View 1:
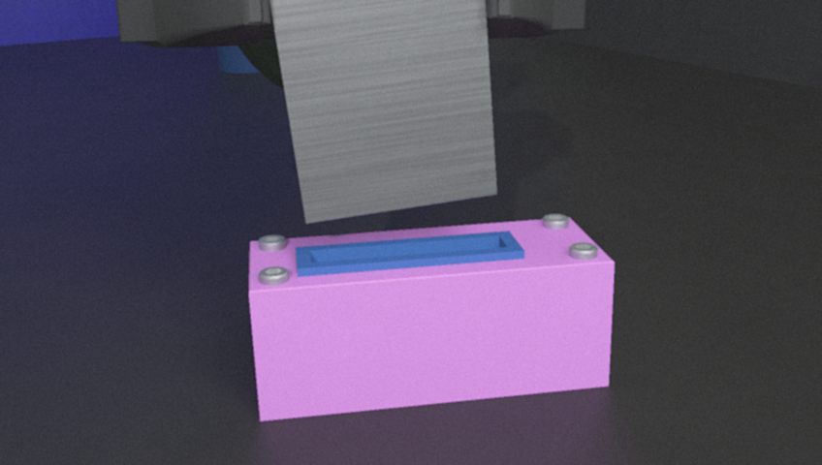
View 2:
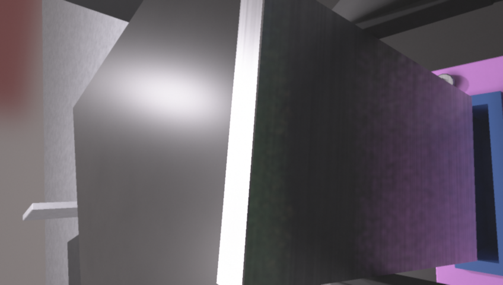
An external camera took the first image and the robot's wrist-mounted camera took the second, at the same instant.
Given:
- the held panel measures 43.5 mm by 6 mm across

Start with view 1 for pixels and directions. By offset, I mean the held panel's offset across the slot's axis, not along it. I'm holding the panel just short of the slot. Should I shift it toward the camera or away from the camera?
I should shift it away from the camera.

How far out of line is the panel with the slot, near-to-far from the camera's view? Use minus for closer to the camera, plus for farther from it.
-1 mm

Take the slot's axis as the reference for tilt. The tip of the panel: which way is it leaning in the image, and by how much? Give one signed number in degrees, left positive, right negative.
-4°

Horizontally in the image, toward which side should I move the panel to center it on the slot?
The right.

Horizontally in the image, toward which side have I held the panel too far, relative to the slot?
The left.

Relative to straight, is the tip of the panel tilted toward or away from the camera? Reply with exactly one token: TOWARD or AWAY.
AWAY
